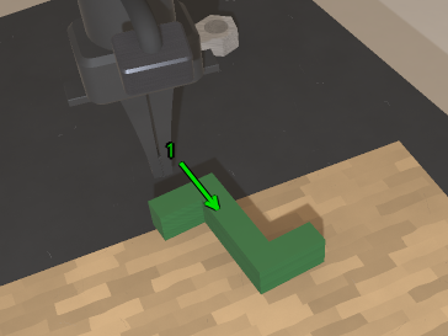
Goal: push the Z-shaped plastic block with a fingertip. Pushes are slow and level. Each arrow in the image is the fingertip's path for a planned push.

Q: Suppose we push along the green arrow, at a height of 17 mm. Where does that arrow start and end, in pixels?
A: From (181, 163) to (216, 207)

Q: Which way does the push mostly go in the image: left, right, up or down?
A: down

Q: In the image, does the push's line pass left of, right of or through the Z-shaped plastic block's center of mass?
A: Through it

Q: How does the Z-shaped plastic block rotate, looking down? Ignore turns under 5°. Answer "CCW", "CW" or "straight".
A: straight
